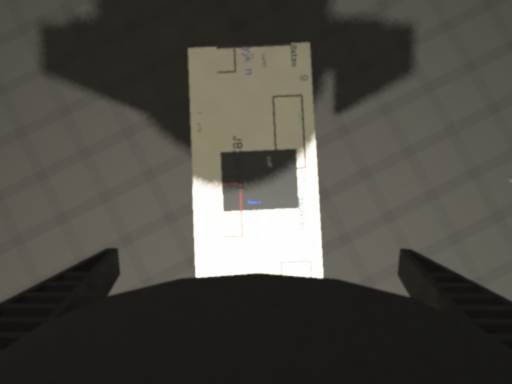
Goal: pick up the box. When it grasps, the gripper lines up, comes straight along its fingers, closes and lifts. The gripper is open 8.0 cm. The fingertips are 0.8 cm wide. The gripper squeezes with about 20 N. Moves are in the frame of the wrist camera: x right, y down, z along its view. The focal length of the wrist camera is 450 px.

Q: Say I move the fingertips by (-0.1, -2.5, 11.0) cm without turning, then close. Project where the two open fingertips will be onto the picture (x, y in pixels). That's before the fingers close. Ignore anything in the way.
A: (179, 182) and (330, 182)

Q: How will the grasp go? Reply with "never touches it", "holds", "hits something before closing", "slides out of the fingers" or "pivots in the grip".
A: holds

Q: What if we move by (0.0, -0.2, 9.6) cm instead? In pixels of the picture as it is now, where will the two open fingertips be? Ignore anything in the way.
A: (177, 226) and (337, 227)

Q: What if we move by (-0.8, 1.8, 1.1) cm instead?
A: (103, 311) and (360, 312)

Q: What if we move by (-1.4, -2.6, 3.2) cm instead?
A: (105, 174) and (329, 175)

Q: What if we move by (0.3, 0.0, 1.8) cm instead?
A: (143, 252) and (389, 253)
